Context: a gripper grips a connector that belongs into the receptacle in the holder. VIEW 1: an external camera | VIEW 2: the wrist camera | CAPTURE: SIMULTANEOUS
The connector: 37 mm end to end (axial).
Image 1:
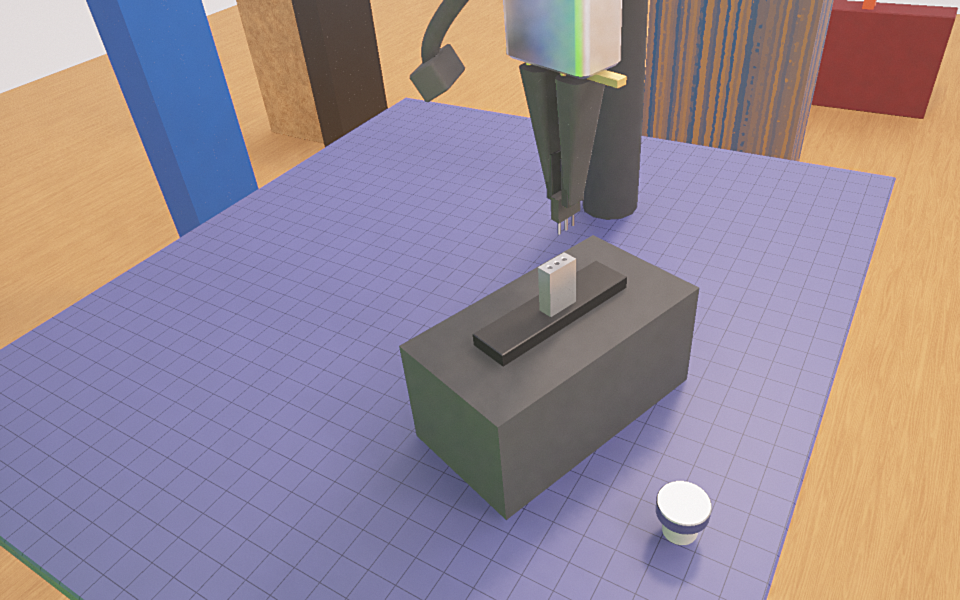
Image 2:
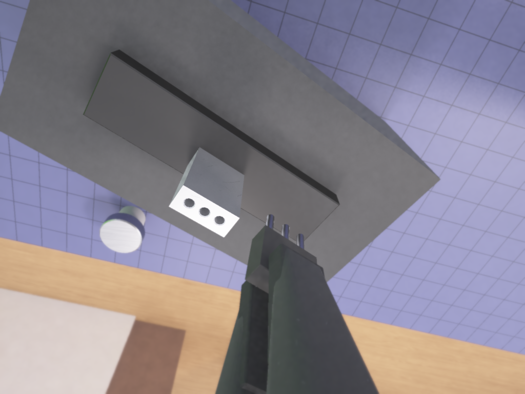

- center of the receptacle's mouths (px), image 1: (557, 263)
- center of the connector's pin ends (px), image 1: (565, 229)
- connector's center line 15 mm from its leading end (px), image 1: (565, 214)
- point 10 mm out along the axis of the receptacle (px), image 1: (556, 252)
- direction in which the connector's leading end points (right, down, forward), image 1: [0.09, 0.74, 0.67]
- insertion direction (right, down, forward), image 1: [0.08, 0.79, 0.61]
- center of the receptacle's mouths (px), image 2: (204, 212)
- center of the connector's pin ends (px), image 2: (285, 227)
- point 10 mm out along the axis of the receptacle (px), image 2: (200, 224)
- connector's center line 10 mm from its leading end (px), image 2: (284, 241)
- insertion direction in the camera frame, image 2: [0.02, -0.51, 0.86]
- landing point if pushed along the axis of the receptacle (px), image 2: (284, 215)
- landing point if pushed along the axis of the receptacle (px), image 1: (566, 238)
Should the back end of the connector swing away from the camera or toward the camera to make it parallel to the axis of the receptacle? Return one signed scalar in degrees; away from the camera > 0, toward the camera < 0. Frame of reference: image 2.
-0.9
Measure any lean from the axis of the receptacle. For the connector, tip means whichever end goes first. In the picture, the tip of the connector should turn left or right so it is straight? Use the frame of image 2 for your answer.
left
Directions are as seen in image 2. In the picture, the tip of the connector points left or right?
right
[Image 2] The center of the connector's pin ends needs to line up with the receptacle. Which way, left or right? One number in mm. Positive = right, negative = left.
-36
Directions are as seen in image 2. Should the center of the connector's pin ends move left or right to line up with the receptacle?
left
